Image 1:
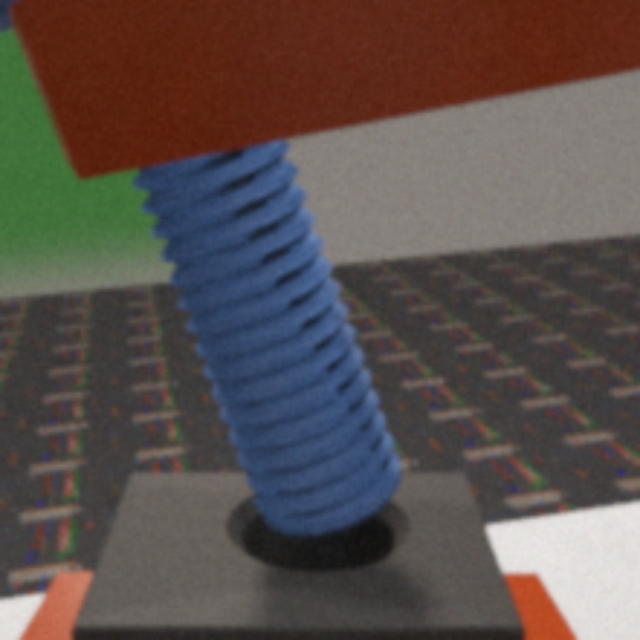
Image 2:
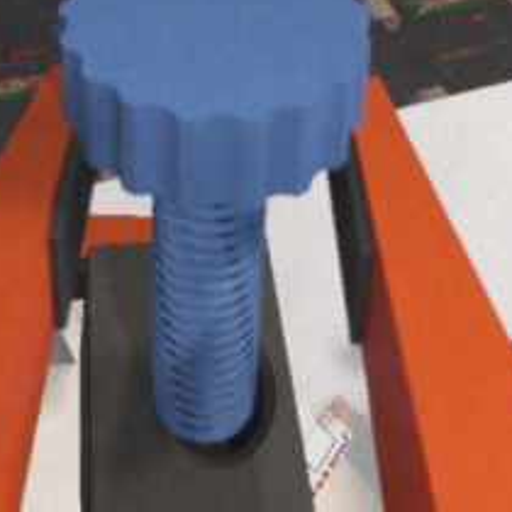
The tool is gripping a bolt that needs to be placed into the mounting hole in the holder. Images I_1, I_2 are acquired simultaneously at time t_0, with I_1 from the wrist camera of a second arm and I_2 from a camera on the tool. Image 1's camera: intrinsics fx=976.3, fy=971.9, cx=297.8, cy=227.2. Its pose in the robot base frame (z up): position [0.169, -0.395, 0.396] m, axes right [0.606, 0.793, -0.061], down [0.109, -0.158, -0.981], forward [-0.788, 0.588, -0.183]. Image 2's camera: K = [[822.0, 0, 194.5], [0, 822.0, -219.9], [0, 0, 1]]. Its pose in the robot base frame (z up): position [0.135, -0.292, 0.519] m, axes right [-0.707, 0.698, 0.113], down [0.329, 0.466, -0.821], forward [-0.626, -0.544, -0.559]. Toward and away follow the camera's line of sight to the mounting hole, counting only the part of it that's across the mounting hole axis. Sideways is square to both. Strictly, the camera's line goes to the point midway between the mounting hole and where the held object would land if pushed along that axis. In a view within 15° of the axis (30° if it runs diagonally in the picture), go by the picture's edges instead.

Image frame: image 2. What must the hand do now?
Swing the bolt's back end 12° right and 14° to the near side, pivoting on its tip. Move the bolt 1.5 mm right and 3.0 mm to the far side. Then slide it straight in.

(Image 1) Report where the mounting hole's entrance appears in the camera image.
(318, 523)

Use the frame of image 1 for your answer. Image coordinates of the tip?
(332, 495)

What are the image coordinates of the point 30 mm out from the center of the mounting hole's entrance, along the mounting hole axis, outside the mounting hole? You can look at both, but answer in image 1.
(319, 311)

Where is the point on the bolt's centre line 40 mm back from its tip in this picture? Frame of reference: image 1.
(231, 218)

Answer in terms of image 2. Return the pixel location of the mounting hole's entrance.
(213, 387)

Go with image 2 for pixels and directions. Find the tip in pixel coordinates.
(204, 390)

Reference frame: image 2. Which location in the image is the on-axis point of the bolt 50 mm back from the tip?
(209, 186)

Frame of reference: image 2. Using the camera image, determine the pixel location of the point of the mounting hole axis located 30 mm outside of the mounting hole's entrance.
(235, 329)

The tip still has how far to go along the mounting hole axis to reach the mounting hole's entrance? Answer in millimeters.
5.5 mm

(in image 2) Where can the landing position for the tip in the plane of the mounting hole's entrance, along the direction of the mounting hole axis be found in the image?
(200, 400)

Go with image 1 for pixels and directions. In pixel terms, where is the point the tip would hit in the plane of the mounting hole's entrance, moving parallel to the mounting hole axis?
(332, 533)
